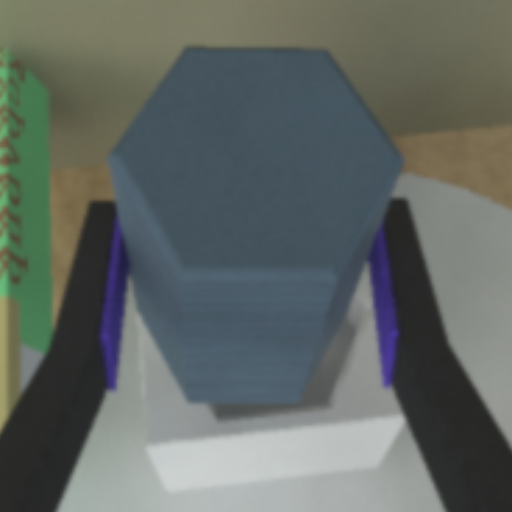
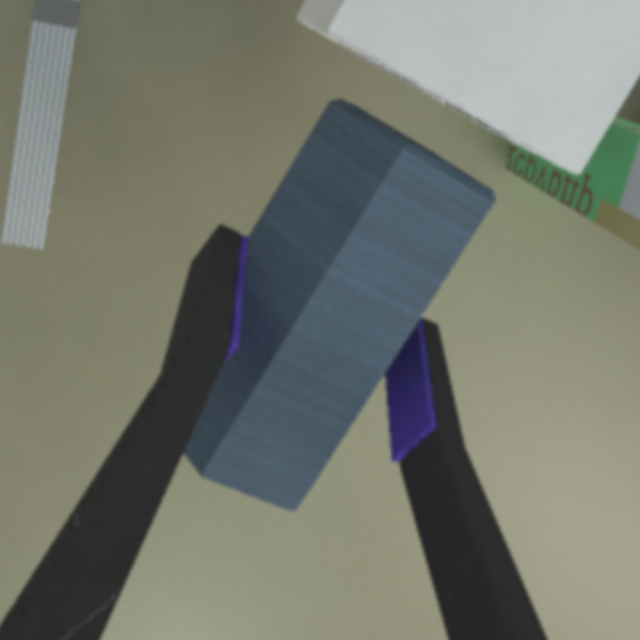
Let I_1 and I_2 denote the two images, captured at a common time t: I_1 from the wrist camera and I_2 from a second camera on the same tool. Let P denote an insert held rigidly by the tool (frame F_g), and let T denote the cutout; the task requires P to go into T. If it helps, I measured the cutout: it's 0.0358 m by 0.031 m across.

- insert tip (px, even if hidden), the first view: (242, 312)
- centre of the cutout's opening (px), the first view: (264, 319)
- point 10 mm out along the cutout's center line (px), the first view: (265, 301)
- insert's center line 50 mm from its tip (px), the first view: (254, 191)
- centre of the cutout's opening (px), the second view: (424, 90)
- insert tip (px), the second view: (420, 146)
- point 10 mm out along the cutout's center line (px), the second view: (394, 144)
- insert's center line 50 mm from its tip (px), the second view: (265, 394)
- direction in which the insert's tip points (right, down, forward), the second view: [0.52, -0.84, -0.13]
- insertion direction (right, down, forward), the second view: [0.49, -0.86, -0.14]
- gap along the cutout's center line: 8.2 mm
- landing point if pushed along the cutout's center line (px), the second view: (445, 102)
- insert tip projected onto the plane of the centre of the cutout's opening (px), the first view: (243, 326)
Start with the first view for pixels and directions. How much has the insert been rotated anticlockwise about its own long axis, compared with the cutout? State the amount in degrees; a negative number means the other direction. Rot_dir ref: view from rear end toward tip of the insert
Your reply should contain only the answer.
-6
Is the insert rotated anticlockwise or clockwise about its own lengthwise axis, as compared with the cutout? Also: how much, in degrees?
clockwise, 6°
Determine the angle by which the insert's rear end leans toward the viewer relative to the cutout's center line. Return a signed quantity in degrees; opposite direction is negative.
0
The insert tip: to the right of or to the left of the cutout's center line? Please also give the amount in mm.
left, 3.7 mm
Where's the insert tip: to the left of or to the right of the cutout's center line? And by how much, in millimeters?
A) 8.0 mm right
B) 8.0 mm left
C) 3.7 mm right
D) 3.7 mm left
D
